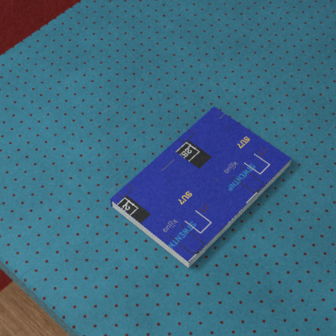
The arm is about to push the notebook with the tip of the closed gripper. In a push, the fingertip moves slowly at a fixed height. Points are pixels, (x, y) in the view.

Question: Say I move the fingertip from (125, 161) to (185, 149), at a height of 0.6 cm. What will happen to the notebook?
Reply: It slides, and turns clockwise by about 10° (seen from above).

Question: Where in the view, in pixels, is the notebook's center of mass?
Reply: (202, 182)
